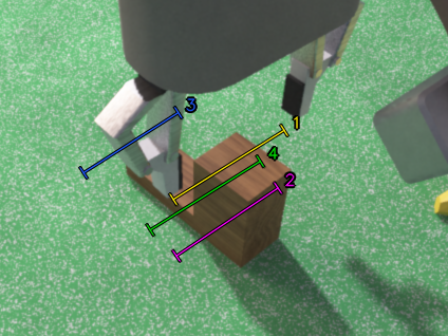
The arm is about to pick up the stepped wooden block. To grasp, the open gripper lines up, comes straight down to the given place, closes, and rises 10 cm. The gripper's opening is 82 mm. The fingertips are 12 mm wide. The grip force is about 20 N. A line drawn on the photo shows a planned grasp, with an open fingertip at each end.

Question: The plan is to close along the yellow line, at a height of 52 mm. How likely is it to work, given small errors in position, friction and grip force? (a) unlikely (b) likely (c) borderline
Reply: b
